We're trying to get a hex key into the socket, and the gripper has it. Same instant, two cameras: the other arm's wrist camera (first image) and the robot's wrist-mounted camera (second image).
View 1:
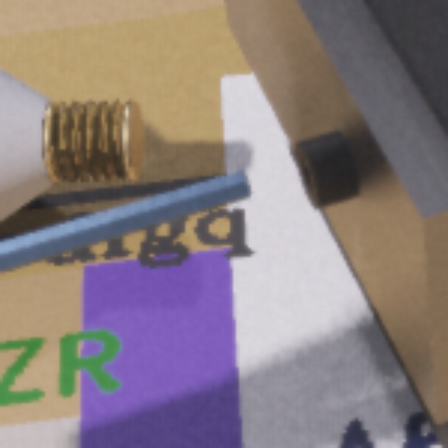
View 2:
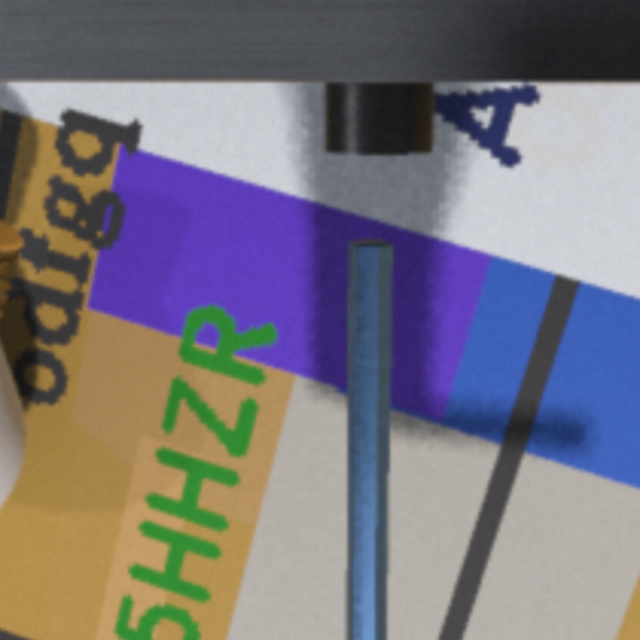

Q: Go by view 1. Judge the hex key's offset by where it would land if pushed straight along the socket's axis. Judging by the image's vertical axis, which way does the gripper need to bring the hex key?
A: Down
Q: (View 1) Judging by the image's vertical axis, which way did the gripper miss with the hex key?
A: Up
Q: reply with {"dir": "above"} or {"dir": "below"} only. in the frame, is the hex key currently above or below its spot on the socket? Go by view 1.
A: {"dir": "above"}
